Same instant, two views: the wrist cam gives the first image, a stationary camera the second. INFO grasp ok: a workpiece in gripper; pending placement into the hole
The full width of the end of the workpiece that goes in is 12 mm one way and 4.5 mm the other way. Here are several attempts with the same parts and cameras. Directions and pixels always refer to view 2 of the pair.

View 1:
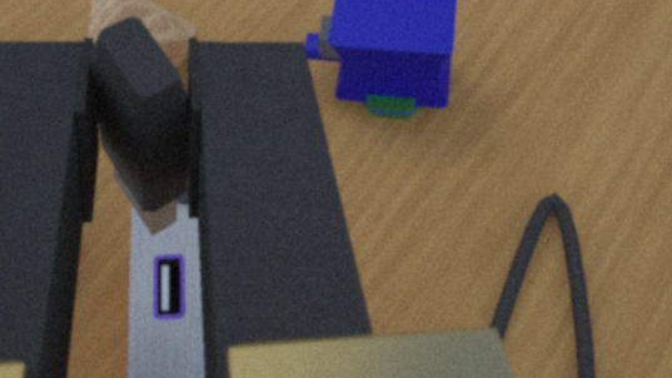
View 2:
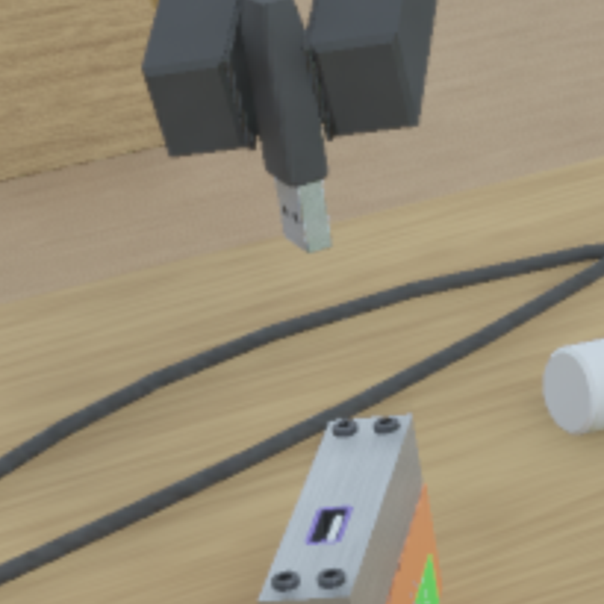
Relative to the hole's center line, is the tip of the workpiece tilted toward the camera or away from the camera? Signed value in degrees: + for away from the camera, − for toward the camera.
-2
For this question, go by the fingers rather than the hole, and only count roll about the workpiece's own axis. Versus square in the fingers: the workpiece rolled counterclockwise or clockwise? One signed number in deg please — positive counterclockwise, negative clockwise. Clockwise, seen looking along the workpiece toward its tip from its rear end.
31
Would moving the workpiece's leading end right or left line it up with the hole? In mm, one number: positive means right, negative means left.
-5
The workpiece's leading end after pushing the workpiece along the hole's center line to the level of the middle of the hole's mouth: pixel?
(355, 513)
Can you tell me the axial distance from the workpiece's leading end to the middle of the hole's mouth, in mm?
52 mm

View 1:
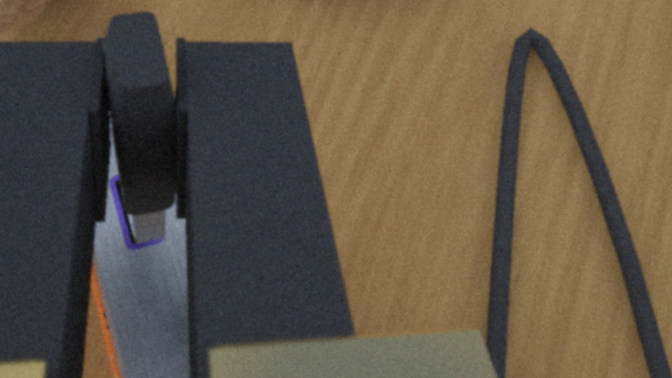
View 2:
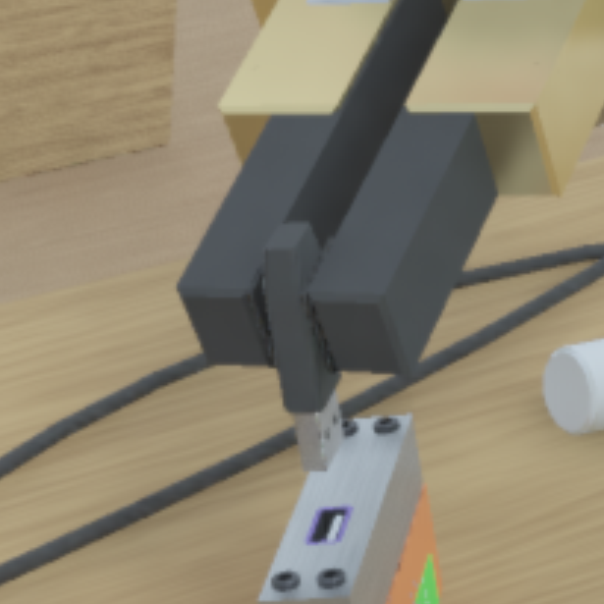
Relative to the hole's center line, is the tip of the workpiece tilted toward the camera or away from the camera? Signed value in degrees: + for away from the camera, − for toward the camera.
3
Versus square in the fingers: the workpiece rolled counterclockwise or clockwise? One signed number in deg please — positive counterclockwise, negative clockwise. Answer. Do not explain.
10
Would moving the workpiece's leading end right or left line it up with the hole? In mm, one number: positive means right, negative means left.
-1
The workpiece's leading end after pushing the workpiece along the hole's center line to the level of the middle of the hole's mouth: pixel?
(333, 512)
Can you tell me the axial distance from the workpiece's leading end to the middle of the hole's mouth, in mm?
11 mm

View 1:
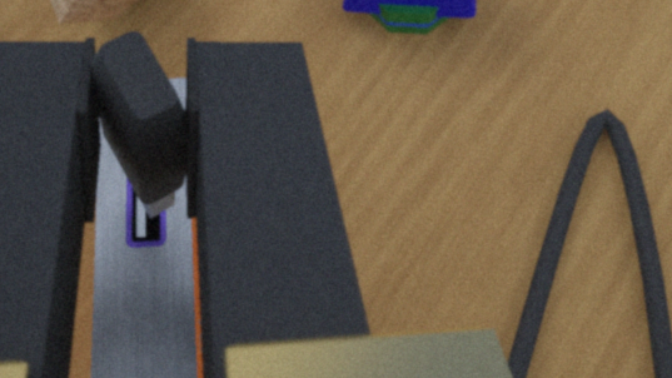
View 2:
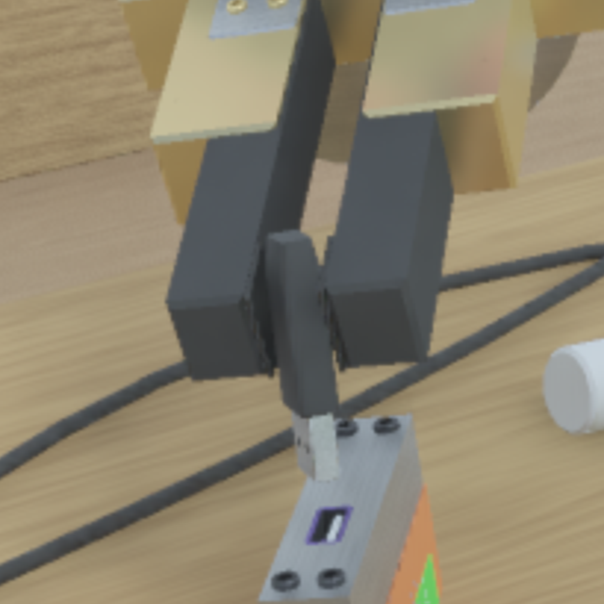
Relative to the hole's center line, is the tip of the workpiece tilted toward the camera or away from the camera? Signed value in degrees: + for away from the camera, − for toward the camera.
-10
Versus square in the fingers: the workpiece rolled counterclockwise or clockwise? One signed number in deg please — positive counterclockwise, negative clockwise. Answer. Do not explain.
28
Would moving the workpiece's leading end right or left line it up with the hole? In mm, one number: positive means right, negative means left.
0
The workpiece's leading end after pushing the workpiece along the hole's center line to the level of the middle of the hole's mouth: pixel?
(328, 525)
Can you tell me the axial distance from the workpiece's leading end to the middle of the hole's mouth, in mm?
10 mm
